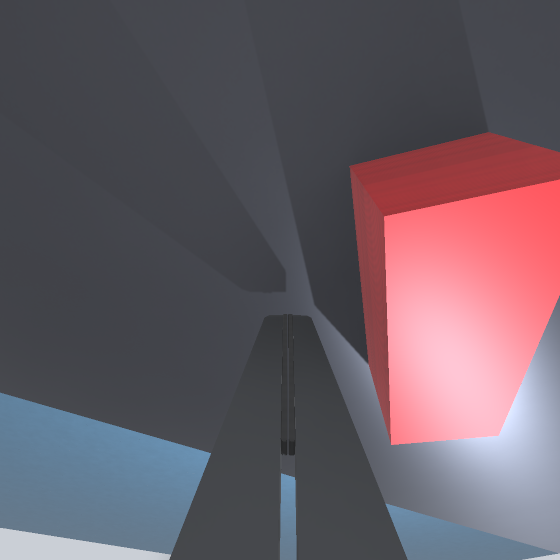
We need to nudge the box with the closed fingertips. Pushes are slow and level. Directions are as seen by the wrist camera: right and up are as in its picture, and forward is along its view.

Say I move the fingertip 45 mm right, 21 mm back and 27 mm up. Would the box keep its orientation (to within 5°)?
No.
